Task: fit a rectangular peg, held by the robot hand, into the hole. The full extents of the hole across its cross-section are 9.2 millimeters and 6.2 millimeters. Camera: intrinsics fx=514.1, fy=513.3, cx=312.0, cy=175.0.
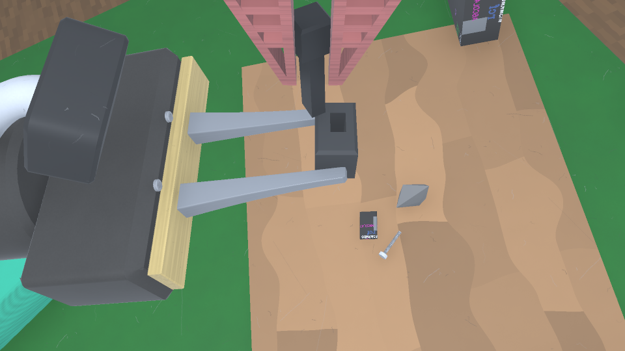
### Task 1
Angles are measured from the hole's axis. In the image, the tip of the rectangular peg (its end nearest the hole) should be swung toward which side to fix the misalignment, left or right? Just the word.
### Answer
left

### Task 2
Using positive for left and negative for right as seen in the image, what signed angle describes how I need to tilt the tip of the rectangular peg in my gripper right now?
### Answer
2.2°

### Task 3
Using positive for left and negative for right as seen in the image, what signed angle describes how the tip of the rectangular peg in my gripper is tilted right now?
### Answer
-2.2°

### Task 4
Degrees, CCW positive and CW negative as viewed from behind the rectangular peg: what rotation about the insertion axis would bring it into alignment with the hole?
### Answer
-27.4°

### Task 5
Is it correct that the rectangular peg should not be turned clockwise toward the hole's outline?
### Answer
No

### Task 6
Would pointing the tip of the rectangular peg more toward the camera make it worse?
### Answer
Yes

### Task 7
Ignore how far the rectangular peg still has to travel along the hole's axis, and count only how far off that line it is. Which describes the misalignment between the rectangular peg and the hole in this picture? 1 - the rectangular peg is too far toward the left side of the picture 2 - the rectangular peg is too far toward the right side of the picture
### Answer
1

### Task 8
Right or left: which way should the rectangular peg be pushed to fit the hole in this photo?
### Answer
It should be pushed to the right.

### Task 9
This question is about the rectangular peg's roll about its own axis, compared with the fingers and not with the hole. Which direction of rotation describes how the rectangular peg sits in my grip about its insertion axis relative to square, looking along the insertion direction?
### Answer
Counterclockwise

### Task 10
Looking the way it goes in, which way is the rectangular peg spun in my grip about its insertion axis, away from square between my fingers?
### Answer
Counterclockwise

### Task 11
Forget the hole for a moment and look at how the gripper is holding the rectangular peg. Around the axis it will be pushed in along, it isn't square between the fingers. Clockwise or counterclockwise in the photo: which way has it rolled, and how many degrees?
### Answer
counterclockwise, 27.3 degrees

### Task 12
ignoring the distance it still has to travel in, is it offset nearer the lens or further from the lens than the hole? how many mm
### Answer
further from the lens, 6 mm
